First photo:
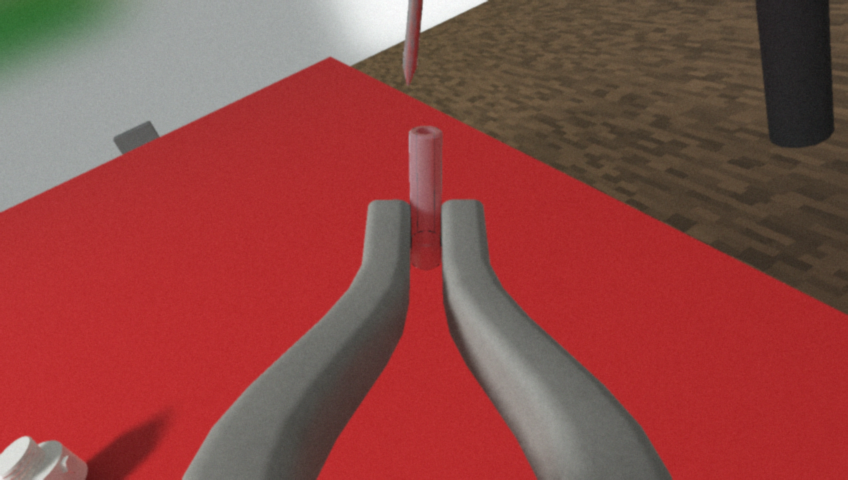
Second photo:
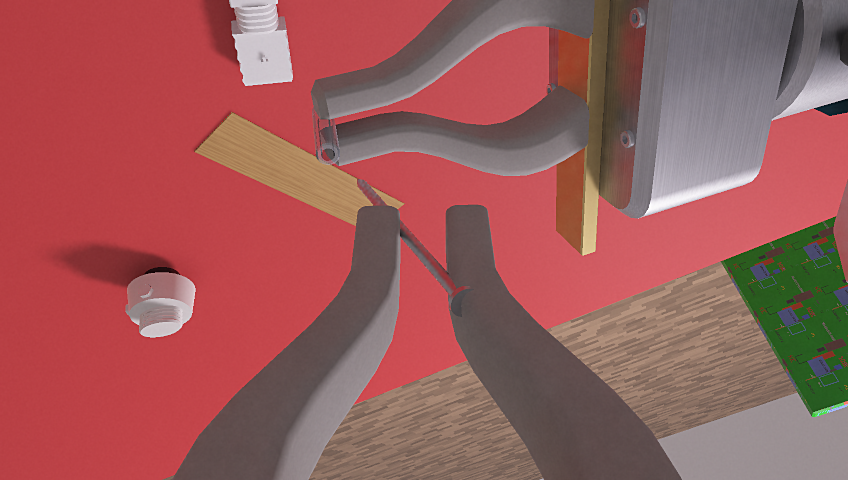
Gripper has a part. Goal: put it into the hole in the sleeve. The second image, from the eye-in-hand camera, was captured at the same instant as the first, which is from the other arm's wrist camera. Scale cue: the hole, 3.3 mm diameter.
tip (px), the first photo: [408, 85]
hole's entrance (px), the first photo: [425, 130]
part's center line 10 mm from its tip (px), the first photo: [413, 25]
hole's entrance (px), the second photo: [328, 154]
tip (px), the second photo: [357, 179]
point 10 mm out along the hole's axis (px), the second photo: [330, 173]
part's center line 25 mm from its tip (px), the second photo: [393, 220]
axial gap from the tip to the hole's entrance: 10 mm
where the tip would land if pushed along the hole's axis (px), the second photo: [354, 160]
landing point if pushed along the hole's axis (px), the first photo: [409, 143]

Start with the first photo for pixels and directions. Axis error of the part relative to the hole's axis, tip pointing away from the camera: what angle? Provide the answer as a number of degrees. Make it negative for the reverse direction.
+12

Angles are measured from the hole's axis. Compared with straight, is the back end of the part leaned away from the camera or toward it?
Toward the camera

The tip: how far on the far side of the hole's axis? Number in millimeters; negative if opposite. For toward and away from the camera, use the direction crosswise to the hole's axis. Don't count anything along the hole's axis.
-6

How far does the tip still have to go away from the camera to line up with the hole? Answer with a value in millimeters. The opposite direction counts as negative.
+6

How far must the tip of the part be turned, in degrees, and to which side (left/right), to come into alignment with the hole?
6 degrees, right

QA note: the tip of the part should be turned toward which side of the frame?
Right

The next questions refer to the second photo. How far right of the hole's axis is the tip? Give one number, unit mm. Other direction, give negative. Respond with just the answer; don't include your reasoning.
+6
